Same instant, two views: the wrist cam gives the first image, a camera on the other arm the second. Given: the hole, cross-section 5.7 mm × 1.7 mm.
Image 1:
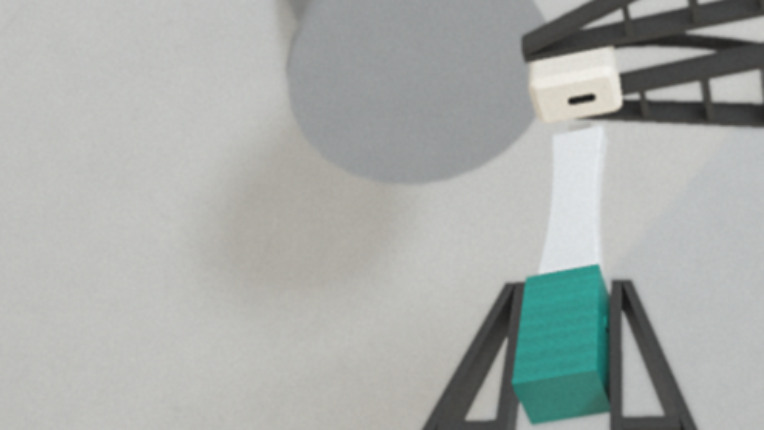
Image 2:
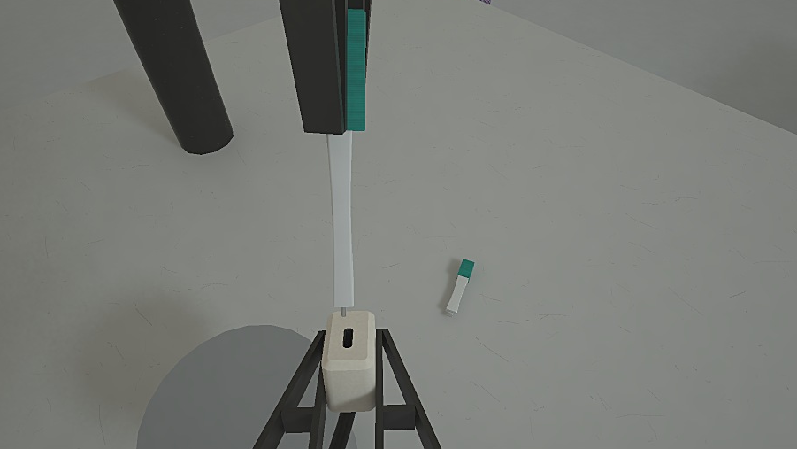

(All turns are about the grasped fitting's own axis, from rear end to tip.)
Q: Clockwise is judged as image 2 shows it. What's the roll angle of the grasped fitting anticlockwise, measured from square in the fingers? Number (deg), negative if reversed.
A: 12

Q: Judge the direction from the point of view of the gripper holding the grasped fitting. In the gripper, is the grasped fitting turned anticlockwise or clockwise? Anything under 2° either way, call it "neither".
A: anticlockwise
